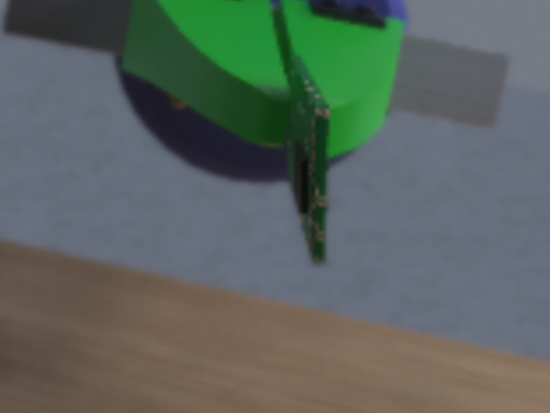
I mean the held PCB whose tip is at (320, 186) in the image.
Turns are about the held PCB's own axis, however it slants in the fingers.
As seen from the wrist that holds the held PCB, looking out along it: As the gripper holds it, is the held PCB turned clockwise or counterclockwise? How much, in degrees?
Clockwise, 9.8°
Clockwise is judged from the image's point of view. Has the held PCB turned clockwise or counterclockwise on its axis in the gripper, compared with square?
Counterclockwise
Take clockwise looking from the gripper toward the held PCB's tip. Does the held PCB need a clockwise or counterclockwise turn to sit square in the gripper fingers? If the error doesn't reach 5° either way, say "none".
Counterclockwise
